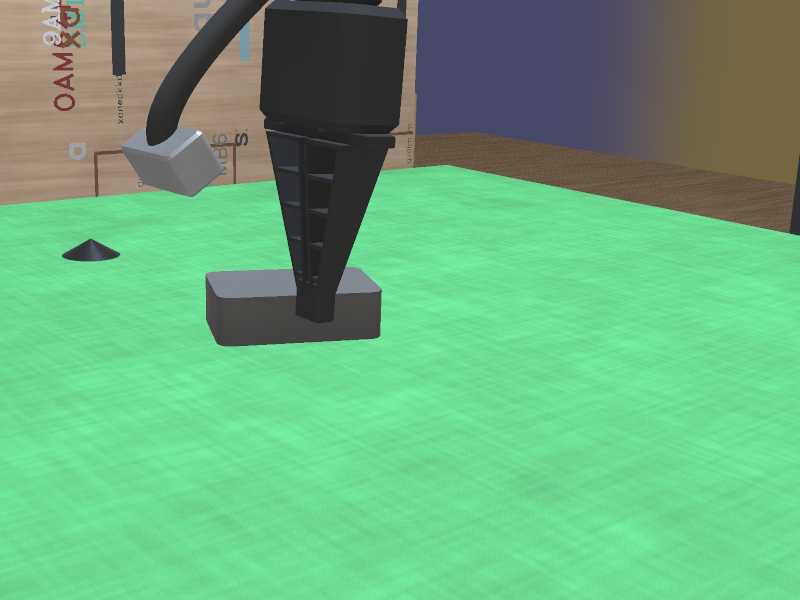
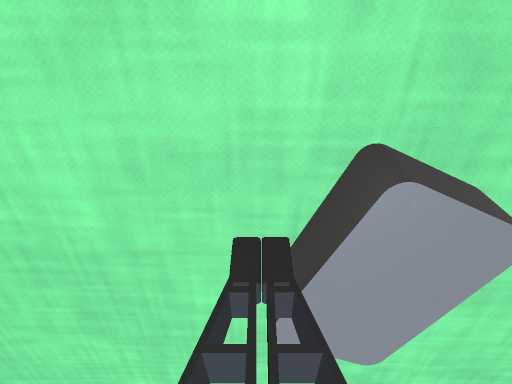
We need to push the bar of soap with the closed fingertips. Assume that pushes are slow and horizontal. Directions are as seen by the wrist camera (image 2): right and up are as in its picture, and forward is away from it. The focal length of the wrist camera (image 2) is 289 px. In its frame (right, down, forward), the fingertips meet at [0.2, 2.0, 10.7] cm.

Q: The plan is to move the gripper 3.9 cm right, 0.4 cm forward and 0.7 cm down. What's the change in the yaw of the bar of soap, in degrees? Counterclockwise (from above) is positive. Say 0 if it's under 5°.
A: -13

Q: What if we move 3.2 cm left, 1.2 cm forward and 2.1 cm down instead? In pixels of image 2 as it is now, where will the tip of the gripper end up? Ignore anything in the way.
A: [183, 293]

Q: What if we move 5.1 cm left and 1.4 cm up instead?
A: [124, 209]
